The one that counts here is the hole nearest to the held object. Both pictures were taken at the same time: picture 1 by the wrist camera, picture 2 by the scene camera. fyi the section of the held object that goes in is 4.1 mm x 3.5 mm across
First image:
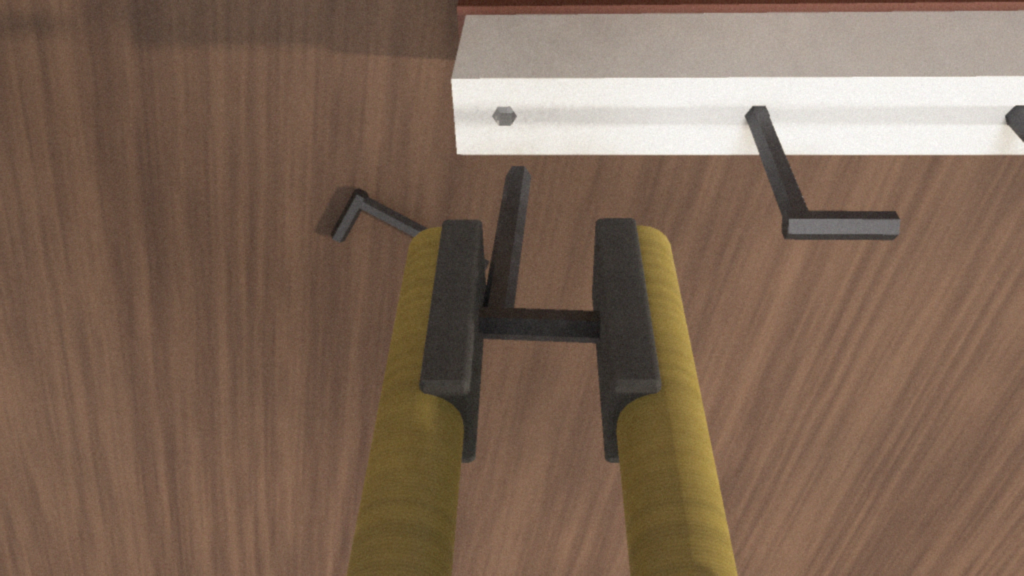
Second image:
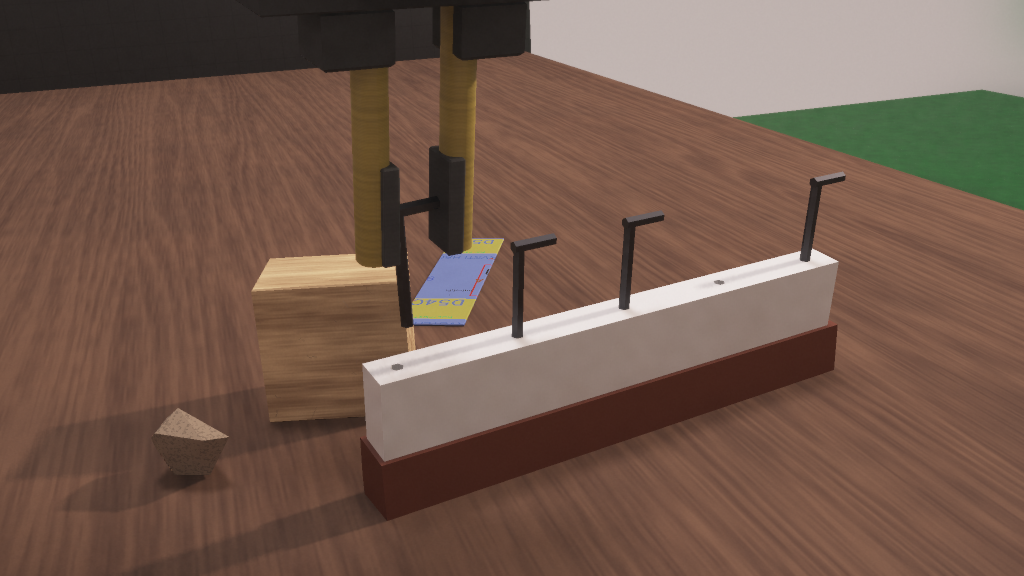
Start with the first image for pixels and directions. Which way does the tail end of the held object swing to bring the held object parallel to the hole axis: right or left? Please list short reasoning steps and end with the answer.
Tip at [518, 175]
30 mm back along its center line: [500, 289]
If it were straight, that would be at [510, 296]
The difference has a component of 9.7 px left
At about 7.63 px/mm, that's 9.7 / 7.63 = 1.3 mm
Its tail end leans asin(1.3 / 30) = 2° that way, so its tip points right
Final answer: Right

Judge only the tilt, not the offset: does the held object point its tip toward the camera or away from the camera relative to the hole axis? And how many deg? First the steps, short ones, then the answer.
If it were straight, the held object would be seen about 32° from end-on
It's seen about 30° from end-on
Its tail end leans 32 - 30 = 2° toward the camera, so its tip points away from the camera
Final answer: 2° away

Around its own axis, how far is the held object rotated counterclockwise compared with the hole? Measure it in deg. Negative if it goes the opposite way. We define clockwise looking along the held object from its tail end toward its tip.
0

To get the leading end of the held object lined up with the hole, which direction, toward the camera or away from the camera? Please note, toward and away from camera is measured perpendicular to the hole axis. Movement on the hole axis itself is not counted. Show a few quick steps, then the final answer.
The first image: tip at [518, 175], hole at [504, 116]
The second image: tip at [407, 325], hole at [397, 367]
Let g be the gap along the axis, d the offset away from the first image's camera, and s the offset to the right in the first image
s ≈ 3.2 mm
In the first image it looks 8.9 mm out along the axis: 0.47 g + 0.88 d - 0.02 s = 8.9
In the second image it looks 12.3 mm out along the axis: 0.86 g - 0.49 d + 0.14 s = 12.3
Solving: g = 15.0 mm, d = 2.2 mm
Final answer: Toward
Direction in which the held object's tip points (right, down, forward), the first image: [0.08, -0.61, 0.79]
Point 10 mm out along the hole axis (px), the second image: [395, 338]
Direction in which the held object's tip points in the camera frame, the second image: [0.03, 0.90, 0.43]
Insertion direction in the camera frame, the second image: [-0.02, 0.90, 0.44]
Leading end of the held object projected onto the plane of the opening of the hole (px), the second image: [409, 368]
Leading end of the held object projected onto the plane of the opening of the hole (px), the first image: [521, 129]

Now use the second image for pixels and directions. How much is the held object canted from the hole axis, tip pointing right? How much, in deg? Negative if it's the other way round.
3
